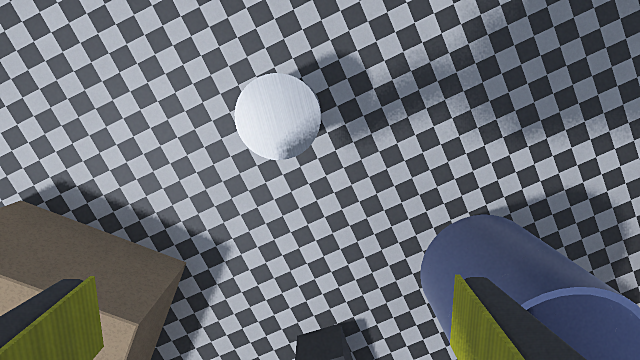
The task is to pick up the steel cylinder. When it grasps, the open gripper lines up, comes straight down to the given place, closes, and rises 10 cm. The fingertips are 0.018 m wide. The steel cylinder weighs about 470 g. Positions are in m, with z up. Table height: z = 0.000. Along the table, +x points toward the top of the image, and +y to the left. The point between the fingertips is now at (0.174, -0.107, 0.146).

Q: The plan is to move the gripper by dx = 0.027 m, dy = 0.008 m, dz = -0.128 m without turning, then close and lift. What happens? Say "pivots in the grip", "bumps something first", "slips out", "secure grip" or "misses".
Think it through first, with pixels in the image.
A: Open fingertips: (208, 133) and (361, 132)
Their height above the table: 0.018 m
Way in: clear.
The fingers overlap it by 0.042 m from their tips.
Width at the pads: 0.034 m
Once gripped, the pads press on it about 5° from head-on.
Weight: about 470 g
Center of mass: (283, 113), 0.011 m horizontally from the middle of where it's gripped
The pads can hold that.
Answer: secure grip
